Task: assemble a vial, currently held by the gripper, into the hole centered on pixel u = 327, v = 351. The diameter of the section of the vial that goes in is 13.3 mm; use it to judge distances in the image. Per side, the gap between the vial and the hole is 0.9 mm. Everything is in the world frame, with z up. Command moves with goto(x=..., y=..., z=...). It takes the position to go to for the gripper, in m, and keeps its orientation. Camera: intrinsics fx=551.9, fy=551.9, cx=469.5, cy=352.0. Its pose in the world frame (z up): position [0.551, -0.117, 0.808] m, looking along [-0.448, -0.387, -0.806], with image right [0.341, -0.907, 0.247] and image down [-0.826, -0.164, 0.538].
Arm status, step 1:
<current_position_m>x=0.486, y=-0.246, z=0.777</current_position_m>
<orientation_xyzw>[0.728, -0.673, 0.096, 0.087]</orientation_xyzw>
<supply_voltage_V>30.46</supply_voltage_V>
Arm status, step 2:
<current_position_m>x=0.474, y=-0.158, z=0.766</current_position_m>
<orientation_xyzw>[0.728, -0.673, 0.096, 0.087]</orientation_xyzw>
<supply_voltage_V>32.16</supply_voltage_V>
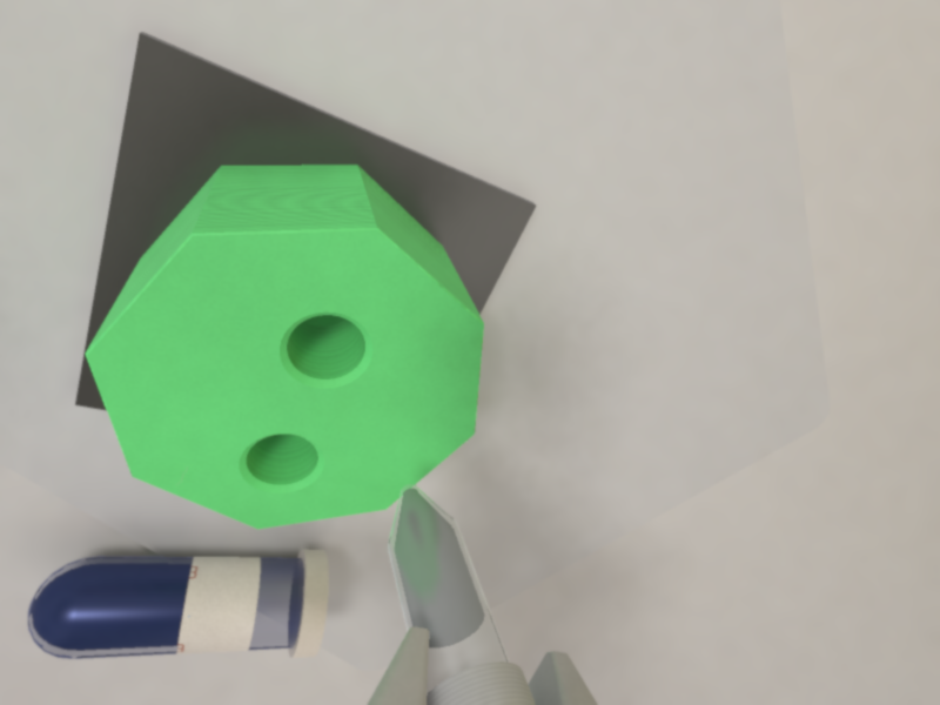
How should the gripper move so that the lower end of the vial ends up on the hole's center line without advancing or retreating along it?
goto(x=0.492, y=-0.139, z=0.766)

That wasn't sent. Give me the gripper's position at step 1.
x=0.486, y=-0.246, z=0.777
